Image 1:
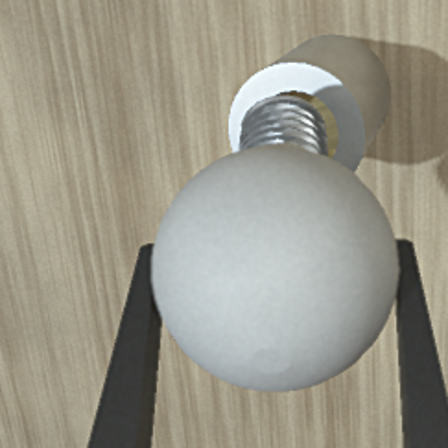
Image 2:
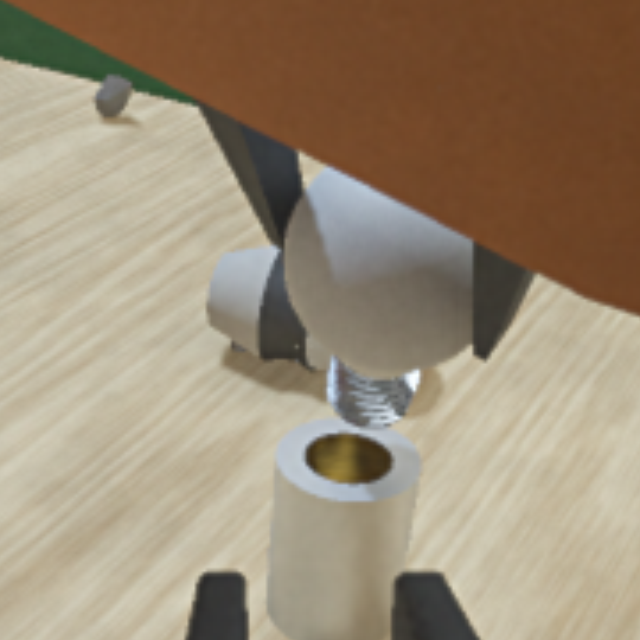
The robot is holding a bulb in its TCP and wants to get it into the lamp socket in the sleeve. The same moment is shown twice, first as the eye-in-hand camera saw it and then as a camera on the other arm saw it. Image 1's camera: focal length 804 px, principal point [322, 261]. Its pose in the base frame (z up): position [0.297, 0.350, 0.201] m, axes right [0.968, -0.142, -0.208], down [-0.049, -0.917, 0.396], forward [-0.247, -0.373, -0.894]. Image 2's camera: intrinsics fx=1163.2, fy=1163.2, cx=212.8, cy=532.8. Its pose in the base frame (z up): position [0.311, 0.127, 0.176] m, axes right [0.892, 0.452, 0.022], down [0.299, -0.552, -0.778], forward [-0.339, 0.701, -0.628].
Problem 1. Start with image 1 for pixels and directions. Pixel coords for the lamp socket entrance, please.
[295, 134]
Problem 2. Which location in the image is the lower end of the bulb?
[284, 130]
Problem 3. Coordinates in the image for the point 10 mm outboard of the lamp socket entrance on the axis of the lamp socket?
[283, 146]
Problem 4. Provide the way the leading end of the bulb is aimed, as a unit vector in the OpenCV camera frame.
[0.00, -0.67, 0.74]
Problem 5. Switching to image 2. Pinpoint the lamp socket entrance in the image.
[348, 457]
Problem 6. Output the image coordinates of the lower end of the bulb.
[369, 396]
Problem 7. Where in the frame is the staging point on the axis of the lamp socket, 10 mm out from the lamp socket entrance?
[353, 416]
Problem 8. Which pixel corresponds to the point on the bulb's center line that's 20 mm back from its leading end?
[382, 331]
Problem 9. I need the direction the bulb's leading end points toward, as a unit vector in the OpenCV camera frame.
[0.00, 0.49, 0.87]
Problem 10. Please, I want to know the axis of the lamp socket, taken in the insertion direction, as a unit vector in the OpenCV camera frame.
[-0.02, 0.78, 0.63]
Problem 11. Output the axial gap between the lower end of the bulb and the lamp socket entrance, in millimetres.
13.0 mm
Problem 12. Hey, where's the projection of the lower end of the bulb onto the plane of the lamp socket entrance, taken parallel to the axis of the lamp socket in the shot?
[362, 450]
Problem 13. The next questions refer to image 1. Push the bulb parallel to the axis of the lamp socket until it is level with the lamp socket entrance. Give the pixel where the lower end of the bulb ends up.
[299, 115]
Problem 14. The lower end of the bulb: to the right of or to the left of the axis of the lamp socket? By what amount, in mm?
right, 1.0 mm
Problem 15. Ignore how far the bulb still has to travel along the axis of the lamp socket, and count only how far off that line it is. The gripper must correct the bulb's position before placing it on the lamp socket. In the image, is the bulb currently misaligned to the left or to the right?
To the right
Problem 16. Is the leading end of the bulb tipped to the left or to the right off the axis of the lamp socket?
left
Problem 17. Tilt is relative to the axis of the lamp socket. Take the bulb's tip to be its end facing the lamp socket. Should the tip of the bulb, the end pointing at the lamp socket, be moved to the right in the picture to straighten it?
Yes
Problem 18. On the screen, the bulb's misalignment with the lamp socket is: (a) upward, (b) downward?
(a) upward
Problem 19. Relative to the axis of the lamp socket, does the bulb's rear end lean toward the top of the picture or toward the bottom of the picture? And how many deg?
down, 18°
